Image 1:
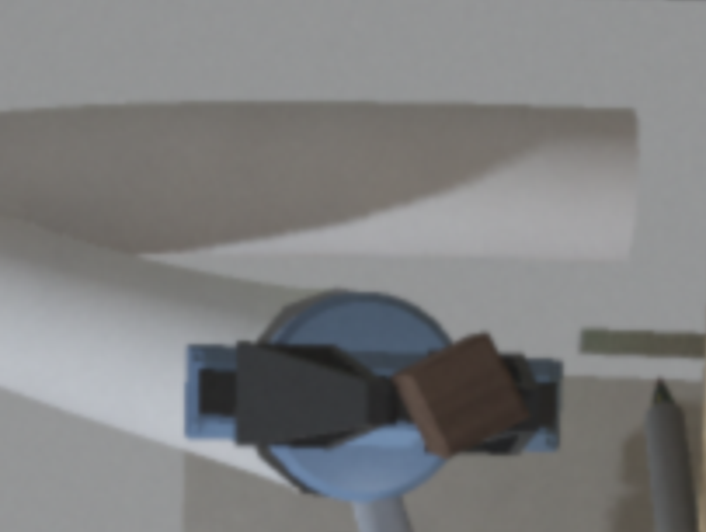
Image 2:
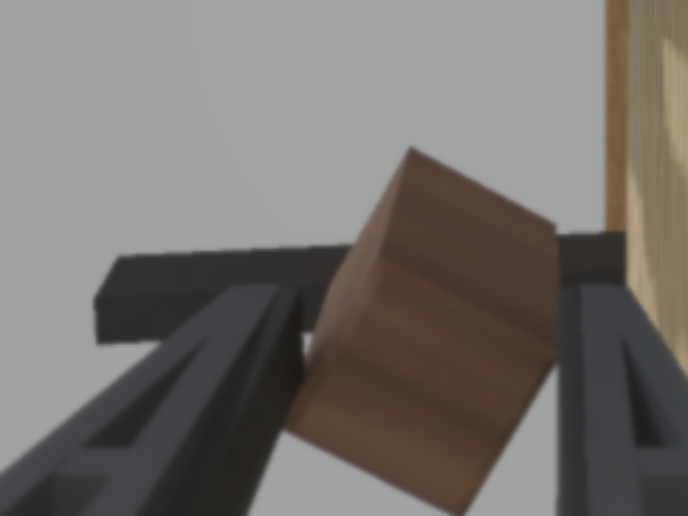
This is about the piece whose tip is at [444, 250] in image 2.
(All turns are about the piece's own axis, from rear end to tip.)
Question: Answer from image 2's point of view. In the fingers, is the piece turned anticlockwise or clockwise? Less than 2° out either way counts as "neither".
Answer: clockwise
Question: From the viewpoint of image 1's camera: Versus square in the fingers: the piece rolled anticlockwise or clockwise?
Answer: anticlockwise
